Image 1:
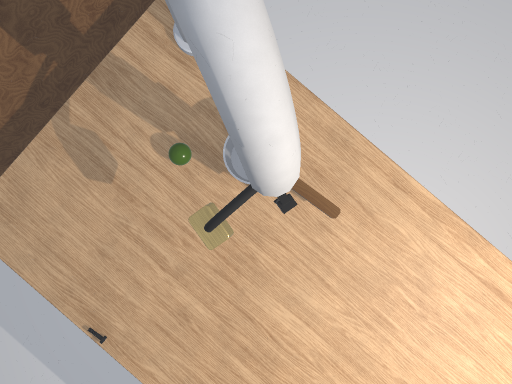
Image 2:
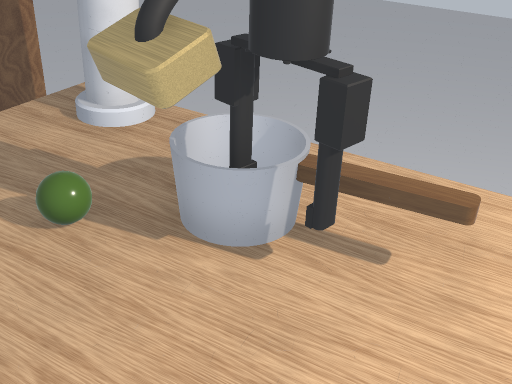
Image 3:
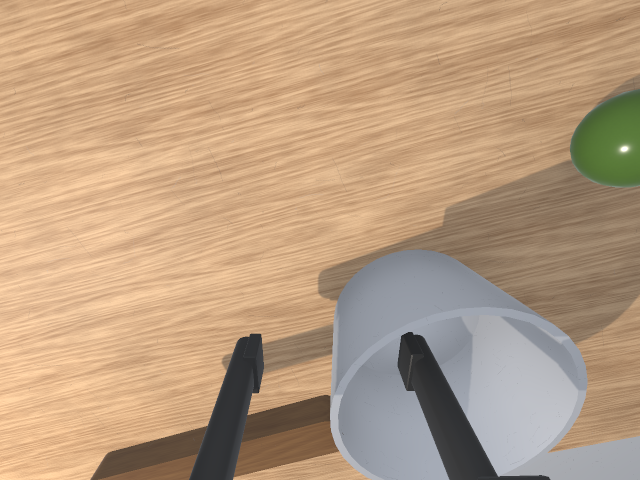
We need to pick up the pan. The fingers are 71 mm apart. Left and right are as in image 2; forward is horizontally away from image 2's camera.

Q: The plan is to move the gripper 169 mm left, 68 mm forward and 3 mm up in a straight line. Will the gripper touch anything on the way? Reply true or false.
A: true
